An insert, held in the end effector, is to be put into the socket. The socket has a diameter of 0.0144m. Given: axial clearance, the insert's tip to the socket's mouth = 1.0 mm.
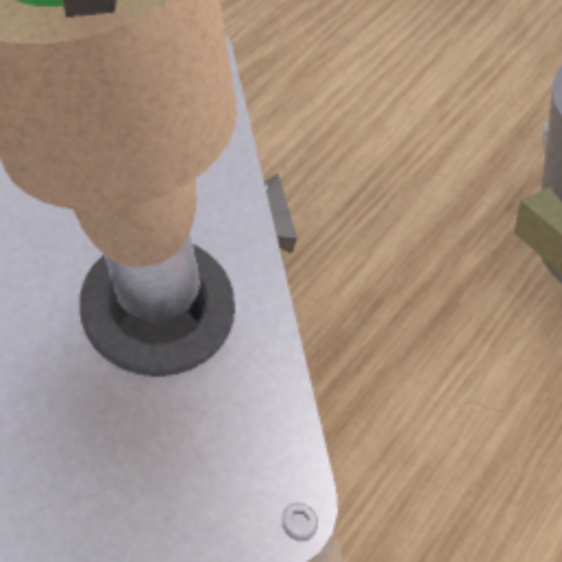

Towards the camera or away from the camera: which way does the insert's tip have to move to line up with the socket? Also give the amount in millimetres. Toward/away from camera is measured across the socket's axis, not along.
away, 0.4 mm

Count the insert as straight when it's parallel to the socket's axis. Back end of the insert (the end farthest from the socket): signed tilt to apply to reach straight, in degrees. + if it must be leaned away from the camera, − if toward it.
-8°

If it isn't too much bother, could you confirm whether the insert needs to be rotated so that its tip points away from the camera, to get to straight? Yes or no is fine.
Yes
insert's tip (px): [160, 296]
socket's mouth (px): [156, 298]
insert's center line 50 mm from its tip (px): [91, 28]
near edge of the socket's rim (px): [158, 341]
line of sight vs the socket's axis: 32°
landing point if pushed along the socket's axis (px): [160, 300]
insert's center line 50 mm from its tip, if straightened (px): [146, 58]
